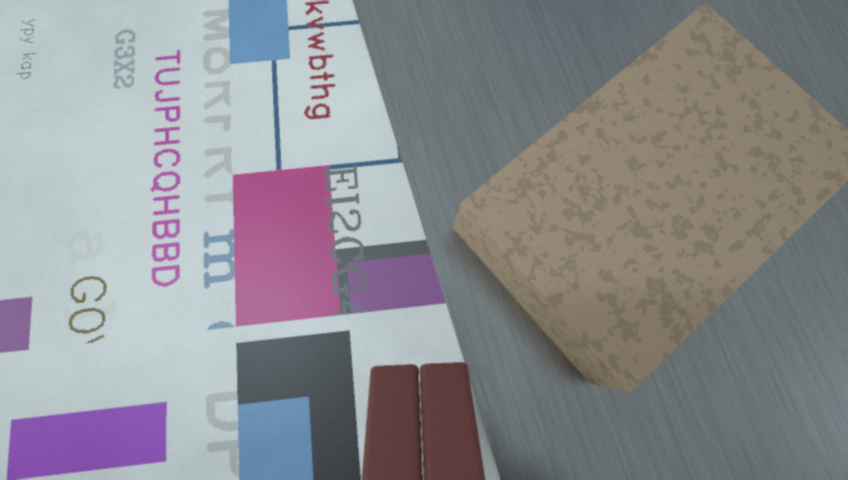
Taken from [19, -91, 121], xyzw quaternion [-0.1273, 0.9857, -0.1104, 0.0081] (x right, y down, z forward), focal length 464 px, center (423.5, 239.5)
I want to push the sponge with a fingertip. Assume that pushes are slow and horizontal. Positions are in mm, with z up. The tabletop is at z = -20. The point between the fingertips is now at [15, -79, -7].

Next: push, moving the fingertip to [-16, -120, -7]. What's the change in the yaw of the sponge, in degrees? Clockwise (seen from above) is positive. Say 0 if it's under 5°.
0

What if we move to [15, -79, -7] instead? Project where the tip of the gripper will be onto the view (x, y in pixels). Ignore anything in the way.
[418, 392]

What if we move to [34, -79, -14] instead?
[355, 372]

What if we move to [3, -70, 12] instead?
[463, 463]

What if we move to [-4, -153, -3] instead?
[549, 153]

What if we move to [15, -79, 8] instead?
[420, 399]

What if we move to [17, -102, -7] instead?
[432, 308]
